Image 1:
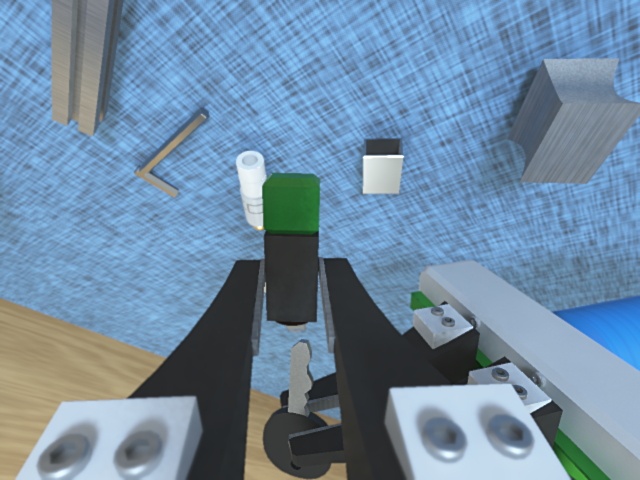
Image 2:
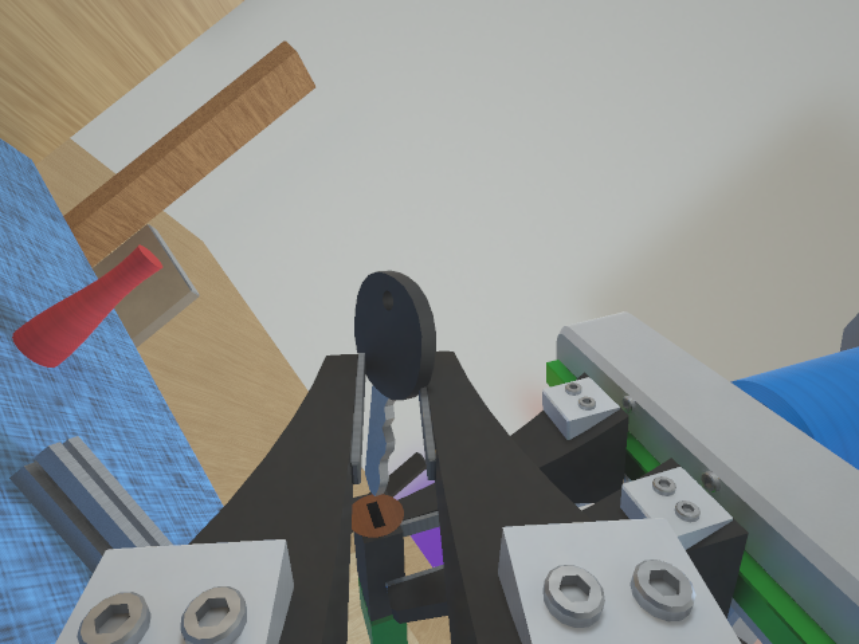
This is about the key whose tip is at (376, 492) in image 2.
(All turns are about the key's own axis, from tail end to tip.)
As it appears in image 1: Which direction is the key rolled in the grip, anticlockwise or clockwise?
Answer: Clockwise
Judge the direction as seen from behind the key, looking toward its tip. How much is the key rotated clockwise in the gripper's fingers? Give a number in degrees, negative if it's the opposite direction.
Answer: -31
